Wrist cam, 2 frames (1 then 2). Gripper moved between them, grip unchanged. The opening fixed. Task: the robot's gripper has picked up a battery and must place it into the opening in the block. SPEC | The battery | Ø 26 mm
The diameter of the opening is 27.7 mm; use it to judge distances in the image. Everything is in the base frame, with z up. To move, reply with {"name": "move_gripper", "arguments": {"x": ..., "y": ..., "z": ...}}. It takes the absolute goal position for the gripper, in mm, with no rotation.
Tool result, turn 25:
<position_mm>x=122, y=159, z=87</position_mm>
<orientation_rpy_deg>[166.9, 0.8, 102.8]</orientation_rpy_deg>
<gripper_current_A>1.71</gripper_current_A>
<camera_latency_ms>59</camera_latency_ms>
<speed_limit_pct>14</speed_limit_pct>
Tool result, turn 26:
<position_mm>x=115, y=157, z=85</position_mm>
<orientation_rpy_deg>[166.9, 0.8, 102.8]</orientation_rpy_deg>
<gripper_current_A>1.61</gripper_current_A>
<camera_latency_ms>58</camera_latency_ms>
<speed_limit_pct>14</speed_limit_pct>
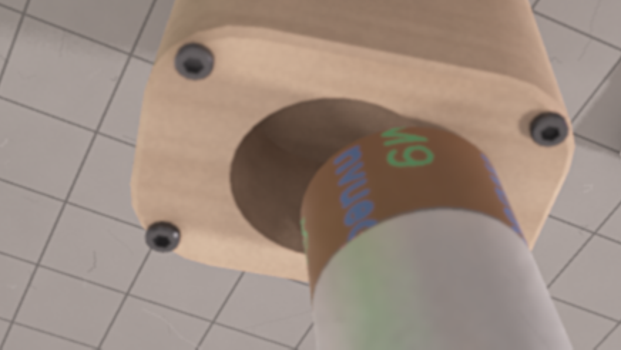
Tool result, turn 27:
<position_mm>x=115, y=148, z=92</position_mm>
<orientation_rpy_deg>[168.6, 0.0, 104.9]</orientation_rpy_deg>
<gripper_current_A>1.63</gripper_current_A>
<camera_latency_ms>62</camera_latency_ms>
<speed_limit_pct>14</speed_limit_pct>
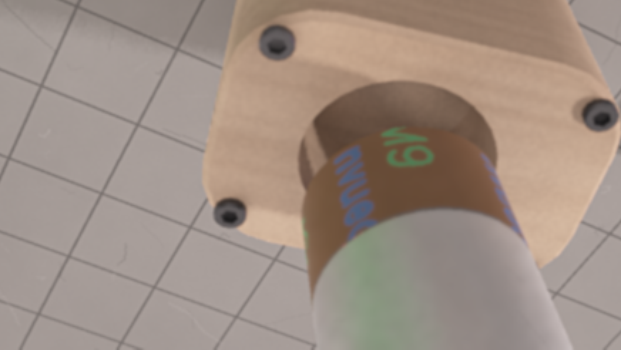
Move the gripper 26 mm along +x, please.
{"name": "move_gripper", "arguments": {"x": 141, "y": 148, "z": 92}}

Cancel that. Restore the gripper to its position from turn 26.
{"name": "move_gripper", "arguments": {"x": 115, "y": 157, "z": 85}}

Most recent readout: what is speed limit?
14%
